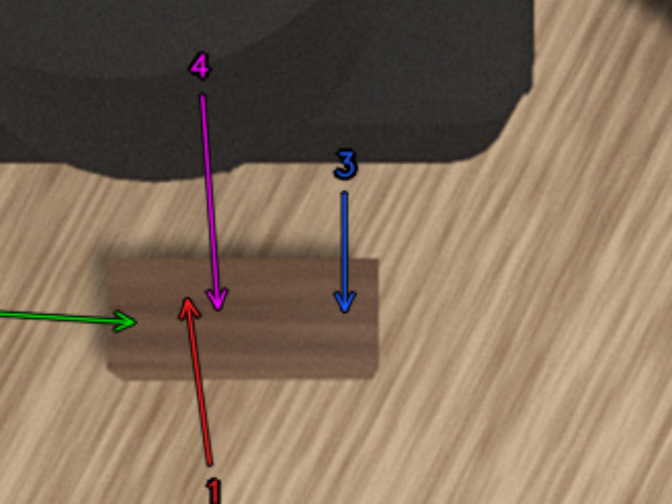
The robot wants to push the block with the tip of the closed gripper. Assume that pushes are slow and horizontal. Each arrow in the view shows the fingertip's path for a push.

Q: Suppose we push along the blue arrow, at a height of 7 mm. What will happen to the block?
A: It slides, and turns clockwise by about 30° (seen from above).
